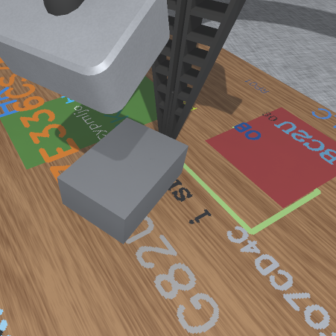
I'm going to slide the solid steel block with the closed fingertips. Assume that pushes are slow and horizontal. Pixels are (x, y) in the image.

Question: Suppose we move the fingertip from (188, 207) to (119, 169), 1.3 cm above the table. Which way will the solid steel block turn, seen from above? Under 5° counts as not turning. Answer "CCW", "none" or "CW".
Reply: none

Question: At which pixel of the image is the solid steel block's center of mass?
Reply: (125, 174)

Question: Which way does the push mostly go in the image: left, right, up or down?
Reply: left
